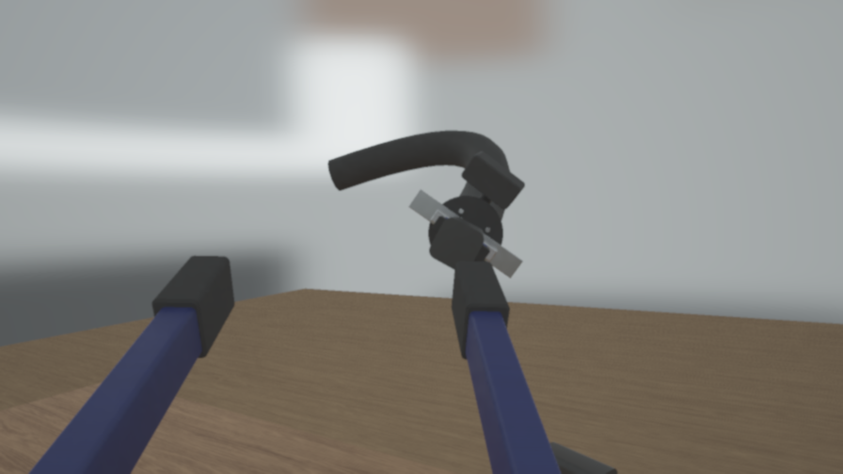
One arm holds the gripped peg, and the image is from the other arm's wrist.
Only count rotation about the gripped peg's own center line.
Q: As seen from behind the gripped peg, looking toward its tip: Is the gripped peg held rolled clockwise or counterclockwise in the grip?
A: Clockwise

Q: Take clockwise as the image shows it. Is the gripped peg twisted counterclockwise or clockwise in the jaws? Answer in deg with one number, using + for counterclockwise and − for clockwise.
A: +7

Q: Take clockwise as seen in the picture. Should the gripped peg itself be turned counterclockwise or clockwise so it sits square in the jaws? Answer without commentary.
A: Clockwise

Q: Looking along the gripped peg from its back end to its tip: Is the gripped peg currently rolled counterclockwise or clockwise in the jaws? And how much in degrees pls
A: Clockwise, 7°
